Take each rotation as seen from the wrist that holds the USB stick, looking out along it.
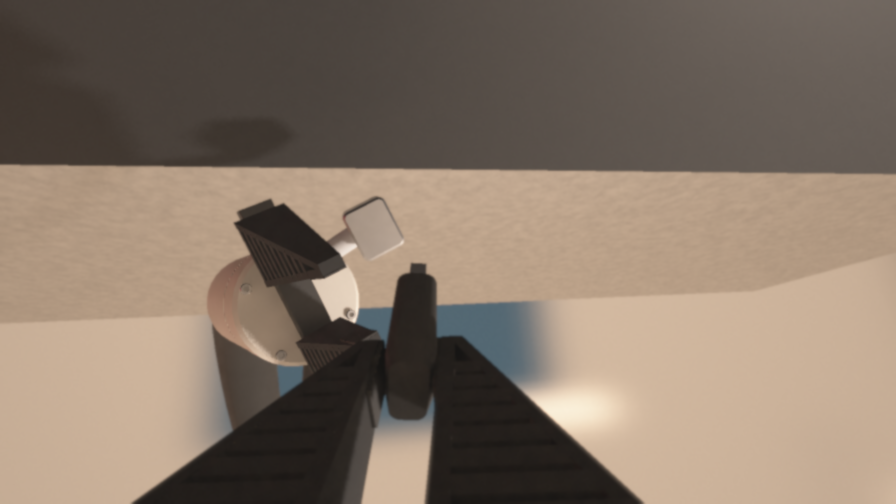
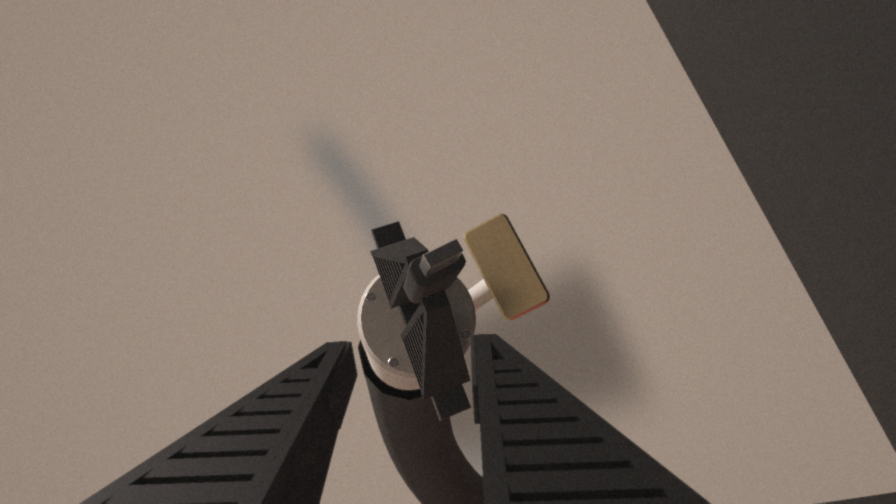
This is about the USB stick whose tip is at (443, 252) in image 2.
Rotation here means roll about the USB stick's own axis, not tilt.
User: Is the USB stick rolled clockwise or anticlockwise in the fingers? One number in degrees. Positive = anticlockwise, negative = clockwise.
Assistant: -8.3
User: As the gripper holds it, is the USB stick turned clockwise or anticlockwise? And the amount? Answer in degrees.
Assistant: Clockwise, 8.3 degrees
